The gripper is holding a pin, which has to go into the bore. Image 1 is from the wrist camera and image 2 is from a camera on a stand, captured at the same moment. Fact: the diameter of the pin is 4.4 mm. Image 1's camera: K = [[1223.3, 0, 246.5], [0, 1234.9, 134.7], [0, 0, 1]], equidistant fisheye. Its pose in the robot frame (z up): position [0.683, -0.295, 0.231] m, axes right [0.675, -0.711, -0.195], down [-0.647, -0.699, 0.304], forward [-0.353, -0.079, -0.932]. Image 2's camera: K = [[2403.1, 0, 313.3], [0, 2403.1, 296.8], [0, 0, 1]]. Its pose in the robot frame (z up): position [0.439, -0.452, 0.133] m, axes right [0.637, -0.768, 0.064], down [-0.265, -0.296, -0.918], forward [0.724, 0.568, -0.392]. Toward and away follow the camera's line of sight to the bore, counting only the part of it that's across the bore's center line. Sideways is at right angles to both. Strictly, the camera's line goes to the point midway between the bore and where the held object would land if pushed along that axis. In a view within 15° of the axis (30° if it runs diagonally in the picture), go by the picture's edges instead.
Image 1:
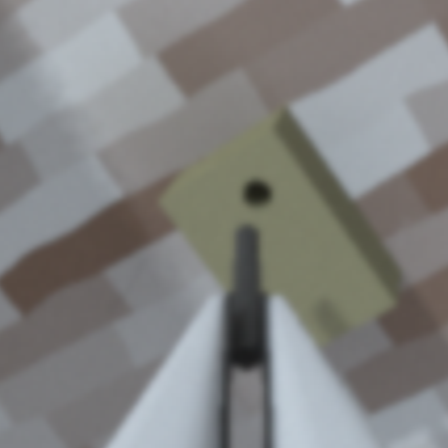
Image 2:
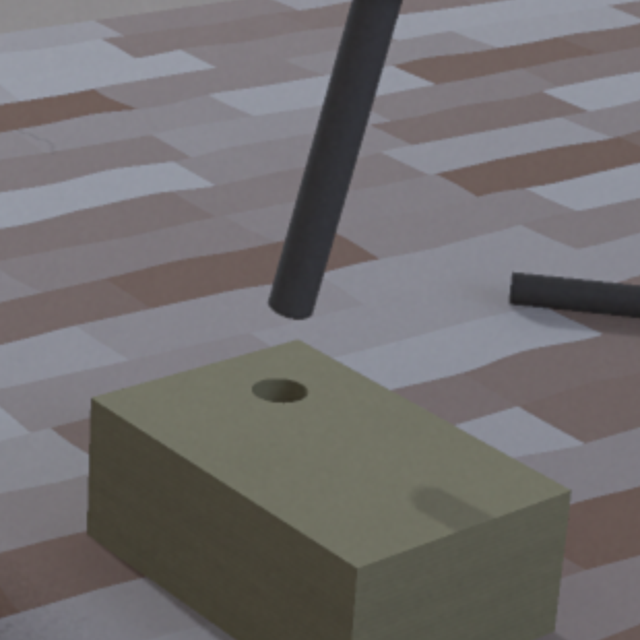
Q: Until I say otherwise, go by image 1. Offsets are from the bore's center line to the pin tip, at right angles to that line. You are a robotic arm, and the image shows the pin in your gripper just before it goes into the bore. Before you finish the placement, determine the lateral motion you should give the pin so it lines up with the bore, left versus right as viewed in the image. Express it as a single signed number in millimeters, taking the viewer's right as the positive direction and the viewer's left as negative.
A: -1.7 mm
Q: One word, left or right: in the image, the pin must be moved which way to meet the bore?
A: left
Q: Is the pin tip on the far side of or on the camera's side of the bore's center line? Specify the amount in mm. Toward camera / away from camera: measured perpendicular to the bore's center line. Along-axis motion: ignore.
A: Far side, 3.3 mm
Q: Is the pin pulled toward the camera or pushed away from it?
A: pushed
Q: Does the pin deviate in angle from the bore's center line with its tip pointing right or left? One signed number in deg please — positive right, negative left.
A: -10.0
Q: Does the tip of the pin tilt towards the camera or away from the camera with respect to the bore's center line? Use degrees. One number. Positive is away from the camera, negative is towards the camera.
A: 5.3
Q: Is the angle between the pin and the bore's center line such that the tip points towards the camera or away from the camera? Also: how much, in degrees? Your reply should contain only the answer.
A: Away, 5.3 degrees
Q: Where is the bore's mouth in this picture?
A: [257, 194]
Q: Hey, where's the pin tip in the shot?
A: [247, 235]
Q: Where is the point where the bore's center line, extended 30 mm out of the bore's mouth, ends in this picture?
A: [220, 263]
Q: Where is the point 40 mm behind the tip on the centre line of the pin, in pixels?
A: [247, 345]
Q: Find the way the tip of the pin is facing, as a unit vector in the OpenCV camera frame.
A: [0.00, -0.30, 0.95]
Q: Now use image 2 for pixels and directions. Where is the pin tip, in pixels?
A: [289, 310]
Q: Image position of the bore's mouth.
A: [279, 390]
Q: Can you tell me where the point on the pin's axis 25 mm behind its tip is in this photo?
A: [360, 61]
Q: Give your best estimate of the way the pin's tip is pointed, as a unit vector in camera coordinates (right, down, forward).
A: [-0.26, 0.90, 0.36]
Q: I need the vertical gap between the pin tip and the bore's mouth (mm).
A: 10.0 mm
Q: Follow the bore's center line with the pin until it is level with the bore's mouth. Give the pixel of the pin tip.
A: [283, 407]
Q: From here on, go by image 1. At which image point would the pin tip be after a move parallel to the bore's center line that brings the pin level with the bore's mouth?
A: [258, 214]
